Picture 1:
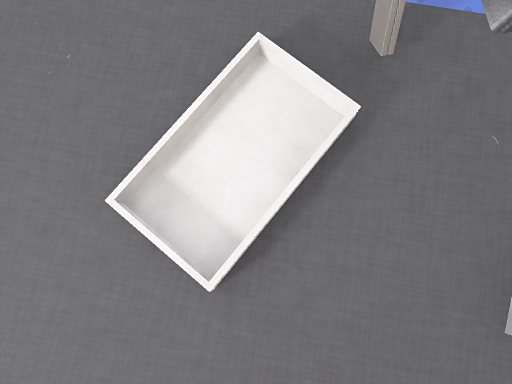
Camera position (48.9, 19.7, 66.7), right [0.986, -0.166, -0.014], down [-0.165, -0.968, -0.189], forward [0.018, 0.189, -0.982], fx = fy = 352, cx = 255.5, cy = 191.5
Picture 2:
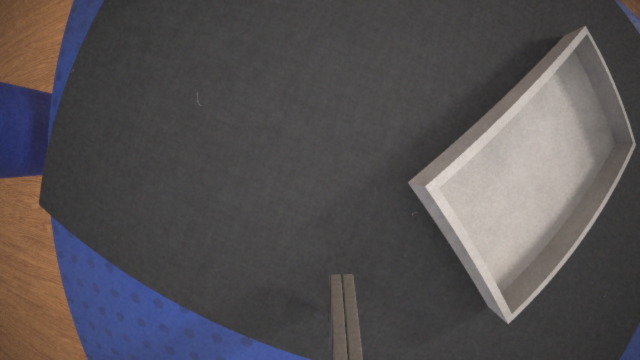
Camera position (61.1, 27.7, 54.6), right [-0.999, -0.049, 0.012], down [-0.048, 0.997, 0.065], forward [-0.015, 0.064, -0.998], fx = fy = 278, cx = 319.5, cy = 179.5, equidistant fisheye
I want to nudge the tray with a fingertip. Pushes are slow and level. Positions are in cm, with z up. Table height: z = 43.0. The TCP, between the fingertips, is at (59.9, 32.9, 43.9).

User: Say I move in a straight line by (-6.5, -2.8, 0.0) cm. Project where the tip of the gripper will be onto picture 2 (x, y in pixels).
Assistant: (484, 226)

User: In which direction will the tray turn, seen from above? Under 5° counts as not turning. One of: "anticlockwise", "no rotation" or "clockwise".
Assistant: no rotation
